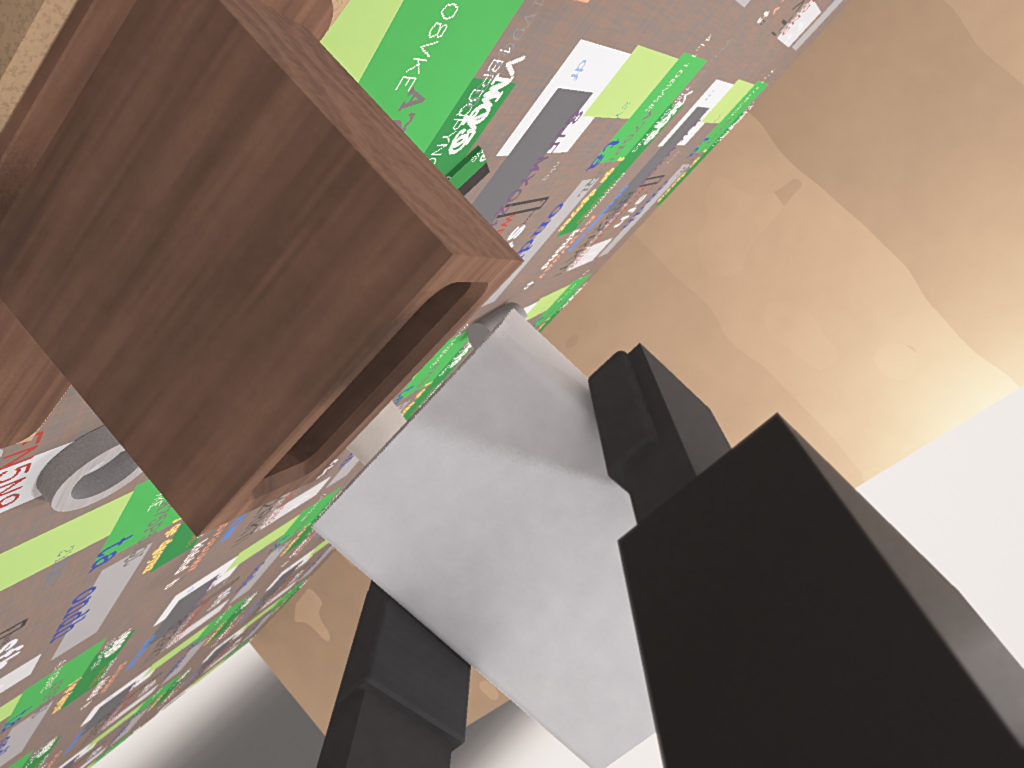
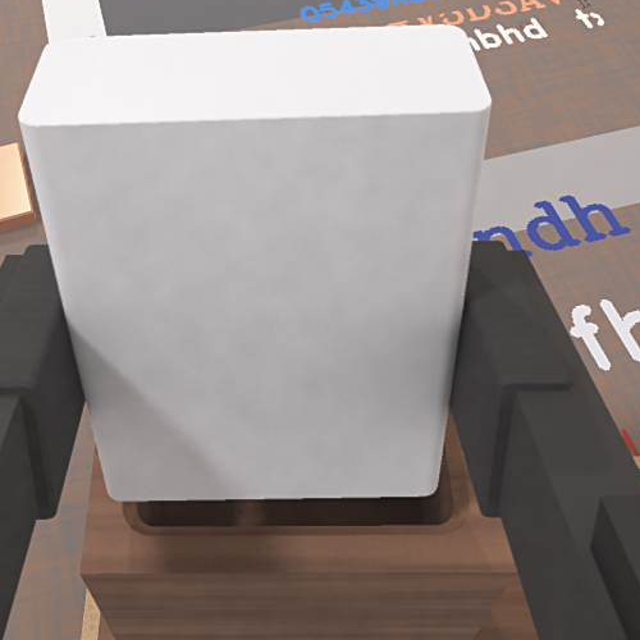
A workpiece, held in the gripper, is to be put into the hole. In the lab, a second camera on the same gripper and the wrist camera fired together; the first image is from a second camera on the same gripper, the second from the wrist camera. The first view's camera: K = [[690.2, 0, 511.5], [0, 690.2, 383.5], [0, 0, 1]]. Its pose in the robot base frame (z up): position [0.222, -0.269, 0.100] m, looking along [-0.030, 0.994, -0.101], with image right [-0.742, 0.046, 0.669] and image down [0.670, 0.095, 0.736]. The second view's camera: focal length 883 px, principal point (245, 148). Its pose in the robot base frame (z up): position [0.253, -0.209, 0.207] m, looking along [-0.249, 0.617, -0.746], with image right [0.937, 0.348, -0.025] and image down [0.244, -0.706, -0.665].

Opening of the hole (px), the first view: (369, 392)
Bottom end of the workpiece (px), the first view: (411, 417)
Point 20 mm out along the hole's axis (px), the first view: (448, 482)
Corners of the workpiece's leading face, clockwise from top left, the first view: (514, 305), (496, 328), (306, 531), (347, 484)
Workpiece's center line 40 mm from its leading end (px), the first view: (590, 578)
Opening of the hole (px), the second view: (293, 458)
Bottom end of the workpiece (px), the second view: (270, 445)
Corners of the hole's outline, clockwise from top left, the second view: (143, 402), (440, 399), (459, 520), (133, 522)
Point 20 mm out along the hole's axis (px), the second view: (295, 399)
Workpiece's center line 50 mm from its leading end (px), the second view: (257, 173)
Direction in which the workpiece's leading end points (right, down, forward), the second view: [0.05, 0.81, 0.59]
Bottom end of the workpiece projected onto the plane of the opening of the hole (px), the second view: (271, 467)
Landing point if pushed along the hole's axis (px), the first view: (377, 379)
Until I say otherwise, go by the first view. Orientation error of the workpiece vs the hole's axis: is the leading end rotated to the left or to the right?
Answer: Left
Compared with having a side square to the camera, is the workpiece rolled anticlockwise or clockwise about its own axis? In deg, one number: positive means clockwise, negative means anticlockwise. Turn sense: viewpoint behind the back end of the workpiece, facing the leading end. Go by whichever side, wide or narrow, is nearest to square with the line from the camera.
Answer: -26
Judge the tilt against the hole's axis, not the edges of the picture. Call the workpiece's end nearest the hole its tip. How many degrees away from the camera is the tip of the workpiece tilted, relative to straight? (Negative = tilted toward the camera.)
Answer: -10°
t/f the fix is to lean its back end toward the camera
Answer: true
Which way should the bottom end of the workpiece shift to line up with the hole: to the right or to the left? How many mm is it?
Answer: Left, 2.5 mm
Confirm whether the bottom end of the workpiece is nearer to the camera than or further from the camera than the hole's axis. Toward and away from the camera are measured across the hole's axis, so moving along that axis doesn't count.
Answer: Nearer
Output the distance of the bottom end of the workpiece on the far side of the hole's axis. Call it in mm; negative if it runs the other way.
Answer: -2.8
